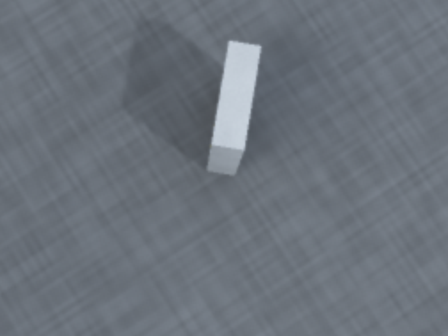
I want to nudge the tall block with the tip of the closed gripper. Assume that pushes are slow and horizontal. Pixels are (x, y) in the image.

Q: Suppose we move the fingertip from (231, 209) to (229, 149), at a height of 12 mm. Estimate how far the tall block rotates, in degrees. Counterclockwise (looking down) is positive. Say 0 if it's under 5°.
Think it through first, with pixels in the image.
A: In the image, it goes mostly up.
The center of mass is at (232, 112). Projected to the push's height, it's at (229, 123).
The push's line passes through the center of mass.
Pushing up, through the center of mass, slides it with almost no turn.
Answer: 0
